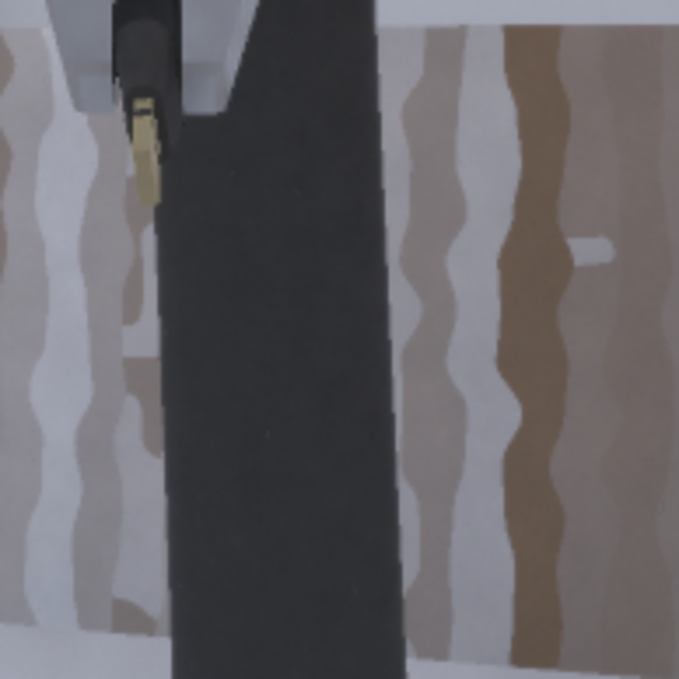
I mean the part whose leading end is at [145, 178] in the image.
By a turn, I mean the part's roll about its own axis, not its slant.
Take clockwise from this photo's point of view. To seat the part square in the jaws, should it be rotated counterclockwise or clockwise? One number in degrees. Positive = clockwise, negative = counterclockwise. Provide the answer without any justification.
6.6
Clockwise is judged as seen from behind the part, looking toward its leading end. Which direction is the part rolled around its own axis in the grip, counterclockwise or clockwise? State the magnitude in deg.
Clockwise, 6.6°
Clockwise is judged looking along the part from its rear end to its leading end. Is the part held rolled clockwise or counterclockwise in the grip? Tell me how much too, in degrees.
Clockwise, 6.6°
